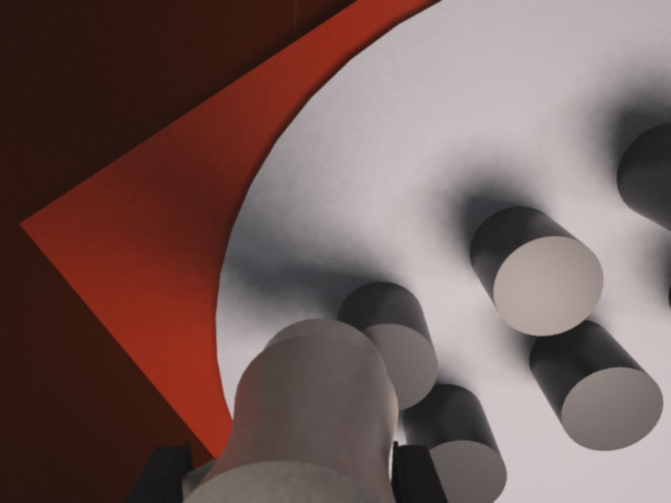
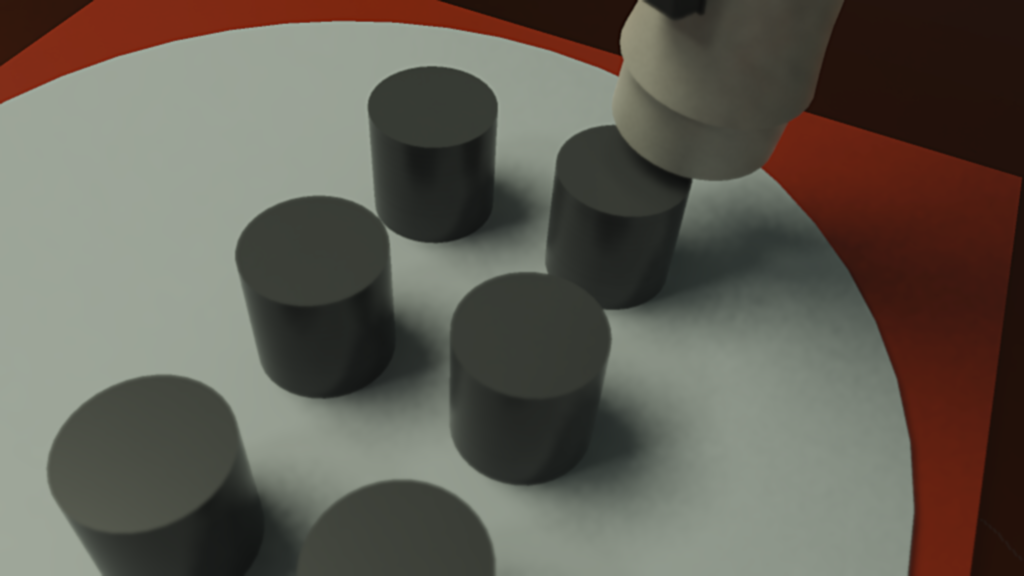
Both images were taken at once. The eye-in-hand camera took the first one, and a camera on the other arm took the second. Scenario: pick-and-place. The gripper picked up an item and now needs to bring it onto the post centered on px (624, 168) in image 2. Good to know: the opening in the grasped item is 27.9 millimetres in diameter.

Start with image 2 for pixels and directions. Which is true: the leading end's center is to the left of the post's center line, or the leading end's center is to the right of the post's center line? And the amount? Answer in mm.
10.8 mm right
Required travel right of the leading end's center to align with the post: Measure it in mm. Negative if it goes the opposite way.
-10.8
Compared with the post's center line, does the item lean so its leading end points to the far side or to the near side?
far side
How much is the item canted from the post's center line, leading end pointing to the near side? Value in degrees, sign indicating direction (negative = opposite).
-3
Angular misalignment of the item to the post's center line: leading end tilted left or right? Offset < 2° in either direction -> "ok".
left
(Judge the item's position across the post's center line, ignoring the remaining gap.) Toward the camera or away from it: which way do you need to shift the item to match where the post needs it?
Toward
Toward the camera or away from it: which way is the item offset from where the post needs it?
Away
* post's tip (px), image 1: x=386, y=369
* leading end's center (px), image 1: x=321, y=379
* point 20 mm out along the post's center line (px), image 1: x=393, y=420
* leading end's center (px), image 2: x=693, y=120
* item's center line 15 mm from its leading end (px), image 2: x=718, y=58
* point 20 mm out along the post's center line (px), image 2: x=640, y=80
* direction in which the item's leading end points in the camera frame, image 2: [-0.15, 0.59, 0.79]
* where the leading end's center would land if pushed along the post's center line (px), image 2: x=688, y=139
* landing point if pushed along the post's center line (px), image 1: x=322, y=369
